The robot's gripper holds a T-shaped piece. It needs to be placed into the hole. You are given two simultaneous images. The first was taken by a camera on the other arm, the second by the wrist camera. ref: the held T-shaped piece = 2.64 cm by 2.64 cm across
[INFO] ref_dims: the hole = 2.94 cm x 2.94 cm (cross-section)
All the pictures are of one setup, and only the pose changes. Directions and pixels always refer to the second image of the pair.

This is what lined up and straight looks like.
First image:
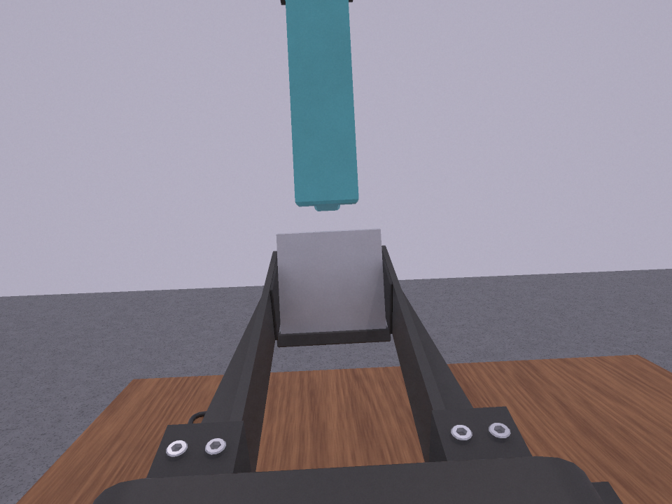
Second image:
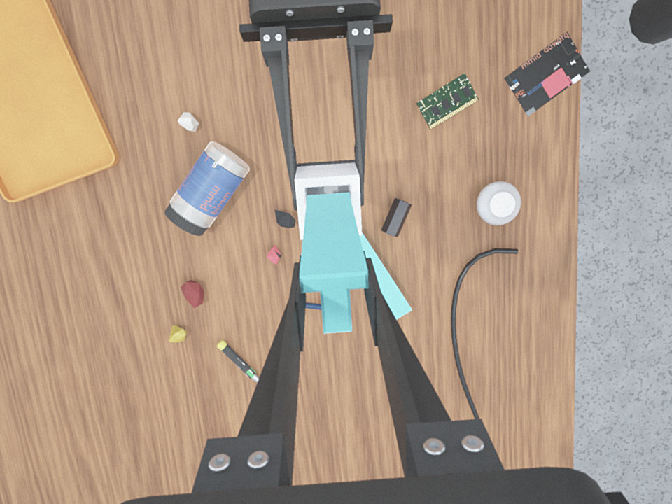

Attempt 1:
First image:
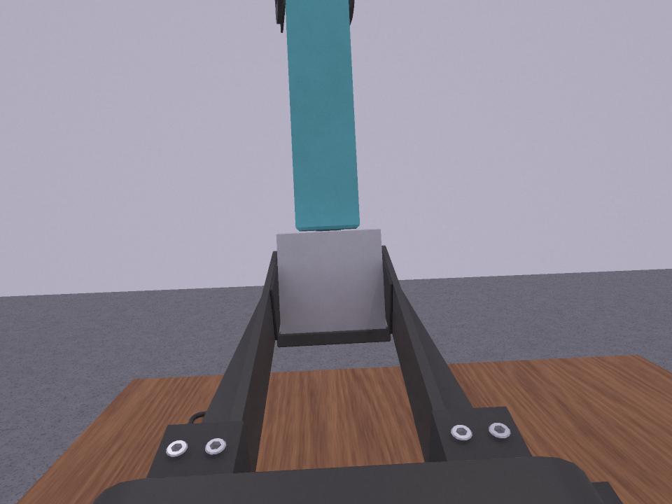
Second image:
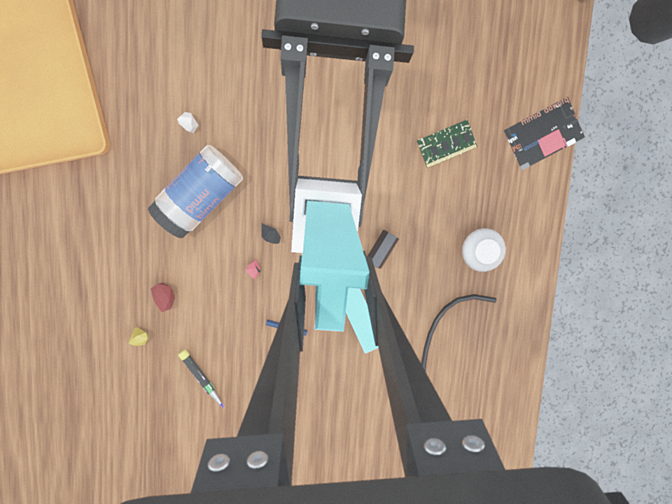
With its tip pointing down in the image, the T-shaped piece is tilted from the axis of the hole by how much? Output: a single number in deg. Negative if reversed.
0

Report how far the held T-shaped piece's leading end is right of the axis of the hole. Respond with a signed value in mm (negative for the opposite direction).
0.3

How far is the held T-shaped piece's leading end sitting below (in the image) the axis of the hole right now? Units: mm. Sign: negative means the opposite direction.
-1.3

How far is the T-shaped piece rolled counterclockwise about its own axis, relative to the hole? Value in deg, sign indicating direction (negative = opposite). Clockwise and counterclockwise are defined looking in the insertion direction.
0
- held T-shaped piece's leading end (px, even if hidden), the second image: (326, 222)
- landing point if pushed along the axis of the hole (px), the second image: (326, 222)

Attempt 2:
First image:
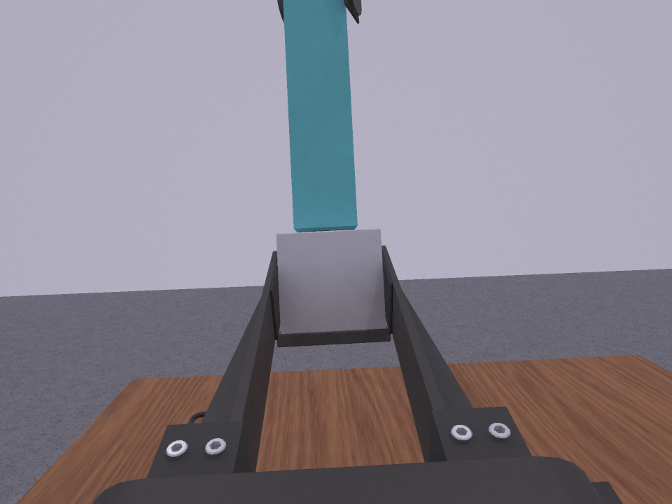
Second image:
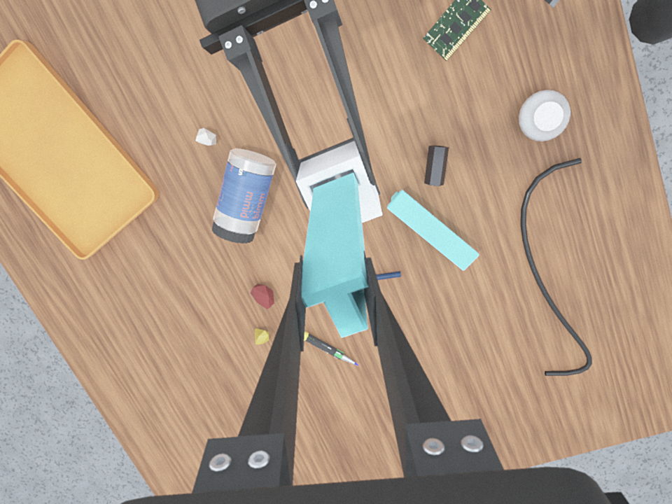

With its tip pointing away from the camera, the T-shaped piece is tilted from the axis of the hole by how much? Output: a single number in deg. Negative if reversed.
0

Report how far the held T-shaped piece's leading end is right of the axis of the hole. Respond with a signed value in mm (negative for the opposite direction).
1.0

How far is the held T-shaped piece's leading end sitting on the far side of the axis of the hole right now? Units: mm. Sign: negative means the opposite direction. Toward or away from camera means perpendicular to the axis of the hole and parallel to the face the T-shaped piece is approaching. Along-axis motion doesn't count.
-0.4

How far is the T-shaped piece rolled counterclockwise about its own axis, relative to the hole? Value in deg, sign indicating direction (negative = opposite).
0
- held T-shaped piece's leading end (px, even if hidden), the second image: (341, 198)
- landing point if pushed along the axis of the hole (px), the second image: (341, 198)

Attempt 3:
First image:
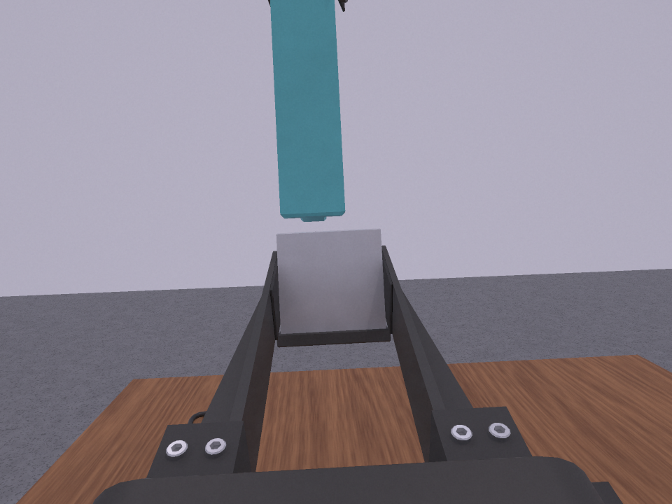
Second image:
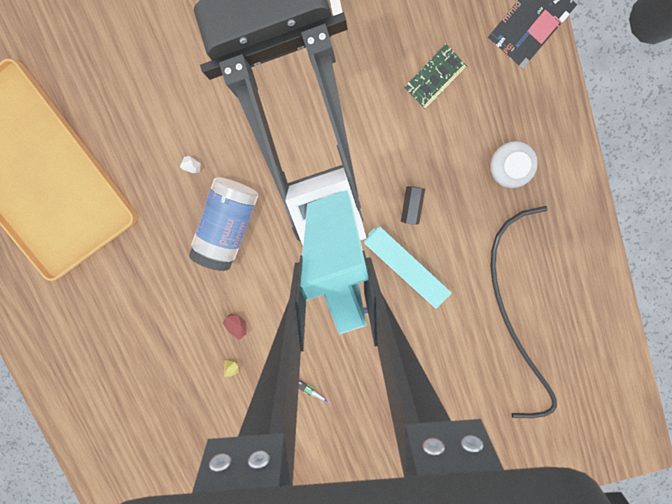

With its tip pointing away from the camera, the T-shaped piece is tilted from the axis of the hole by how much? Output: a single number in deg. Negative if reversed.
0

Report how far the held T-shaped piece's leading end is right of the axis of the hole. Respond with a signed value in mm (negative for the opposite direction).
5.2

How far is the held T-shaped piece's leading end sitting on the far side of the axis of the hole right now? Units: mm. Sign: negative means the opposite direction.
-4.9

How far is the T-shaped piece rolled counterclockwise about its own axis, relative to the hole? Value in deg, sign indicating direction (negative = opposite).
1
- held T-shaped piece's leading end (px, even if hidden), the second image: (334, 215)
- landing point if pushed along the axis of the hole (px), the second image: (334, 212)

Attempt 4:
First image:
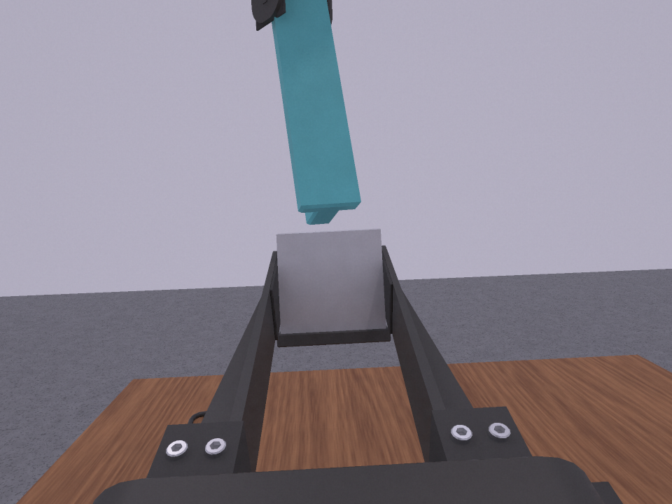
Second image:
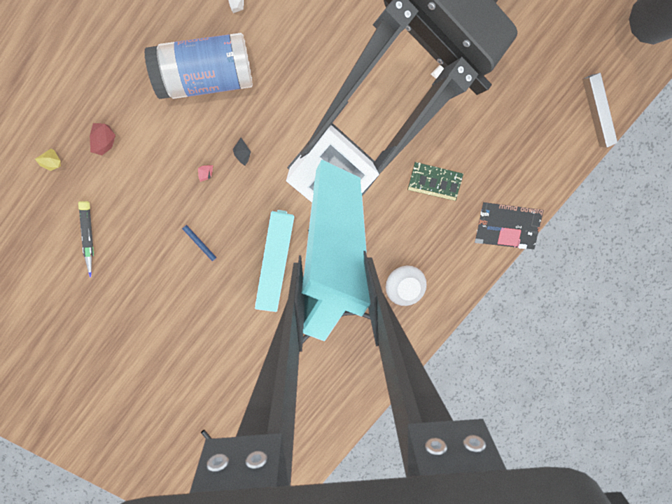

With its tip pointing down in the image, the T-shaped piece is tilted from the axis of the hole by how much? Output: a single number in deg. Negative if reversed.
-11

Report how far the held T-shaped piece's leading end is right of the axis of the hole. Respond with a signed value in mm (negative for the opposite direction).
-1.1

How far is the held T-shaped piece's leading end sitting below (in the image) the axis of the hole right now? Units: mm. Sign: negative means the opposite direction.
3.0

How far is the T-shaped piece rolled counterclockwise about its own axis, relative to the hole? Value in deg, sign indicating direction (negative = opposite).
15
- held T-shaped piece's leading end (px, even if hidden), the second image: (331, 185)
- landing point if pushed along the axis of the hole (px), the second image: (331, 182)
